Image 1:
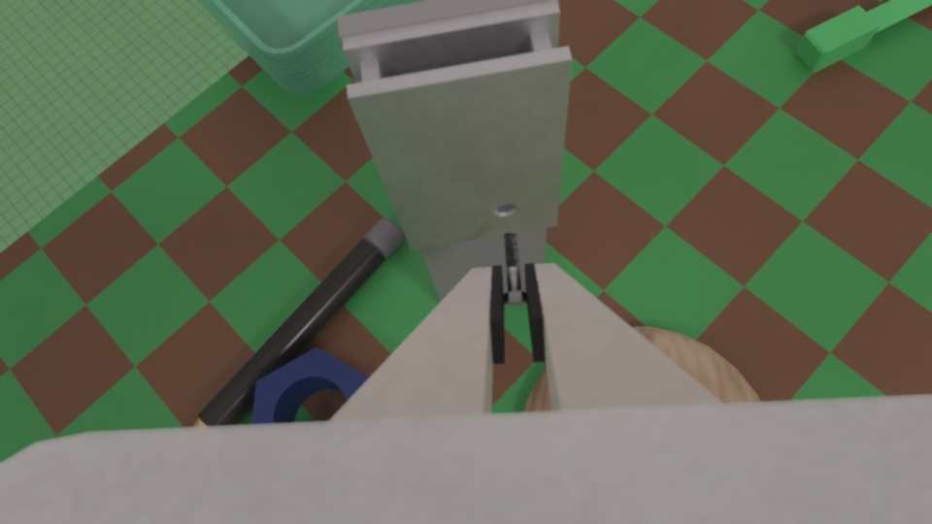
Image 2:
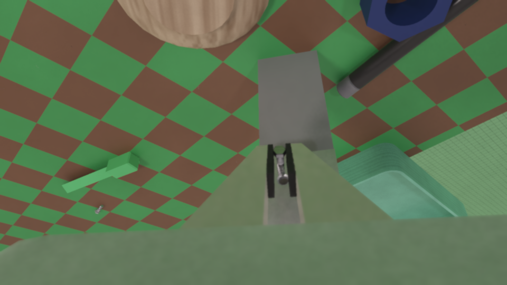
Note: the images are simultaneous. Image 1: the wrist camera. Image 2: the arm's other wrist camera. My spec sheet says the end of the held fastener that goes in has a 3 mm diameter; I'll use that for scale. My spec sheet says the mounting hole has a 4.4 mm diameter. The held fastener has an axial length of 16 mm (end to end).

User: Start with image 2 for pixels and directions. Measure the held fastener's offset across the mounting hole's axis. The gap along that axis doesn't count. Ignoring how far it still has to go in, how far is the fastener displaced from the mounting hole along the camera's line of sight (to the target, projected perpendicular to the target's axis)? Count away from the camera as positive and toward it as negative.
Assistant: -1.0 mm

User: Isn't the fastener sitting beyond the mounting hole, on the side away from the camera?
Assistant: No

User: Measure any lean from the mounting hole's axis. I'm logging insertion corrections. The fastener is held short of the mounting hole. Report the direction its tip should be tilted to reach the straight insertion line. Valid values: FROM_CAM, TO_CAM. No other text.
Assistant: FROM_CAM

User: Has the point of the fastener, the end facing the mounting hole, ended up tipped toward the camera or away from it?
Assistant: Toward the camera

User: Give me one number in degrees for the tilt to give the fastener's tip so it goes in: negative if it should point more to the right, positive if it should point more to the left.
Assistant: -6°

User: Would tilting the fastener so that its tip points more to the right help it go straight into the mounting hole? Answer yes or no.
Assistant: yes
